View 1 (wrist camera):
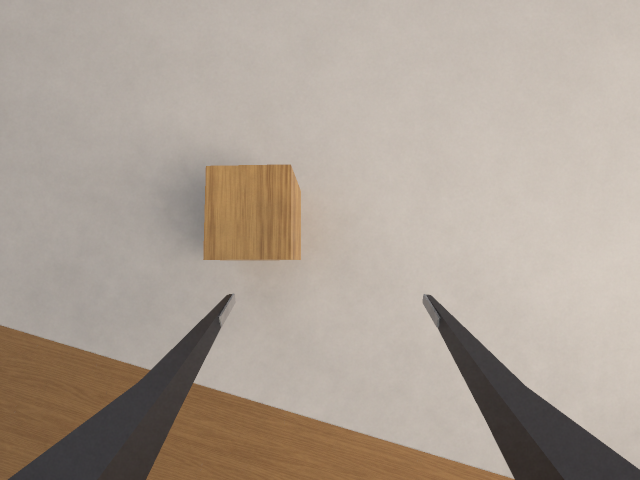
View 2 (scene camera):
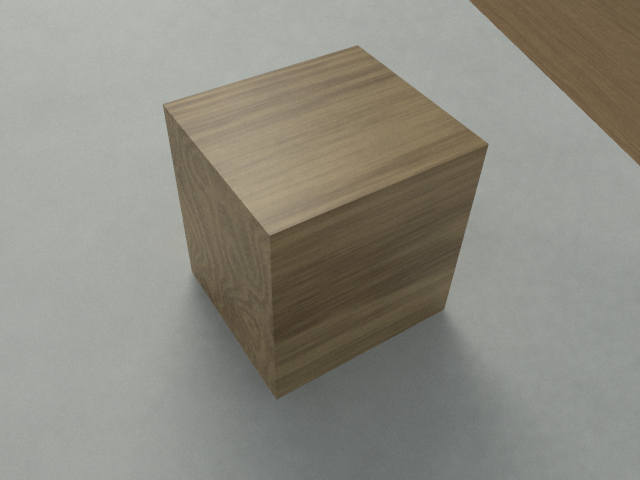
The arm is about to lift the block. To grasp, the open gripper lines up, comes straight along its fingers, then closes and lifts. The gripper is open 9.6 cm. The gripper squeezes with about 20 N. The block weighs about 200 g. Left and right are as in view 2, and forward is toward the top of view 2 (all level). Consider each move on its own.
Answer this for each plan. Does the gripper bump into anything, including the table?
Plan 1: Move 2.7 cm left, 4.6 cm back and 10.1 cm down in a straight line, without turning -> Yes
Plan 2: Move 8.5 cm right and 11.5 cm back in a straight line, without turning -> No
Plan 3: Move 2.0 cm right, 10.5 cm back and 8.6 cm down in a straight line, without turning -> Yes
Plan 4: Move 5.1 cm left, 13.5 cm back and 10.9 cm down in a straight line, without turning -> Yes
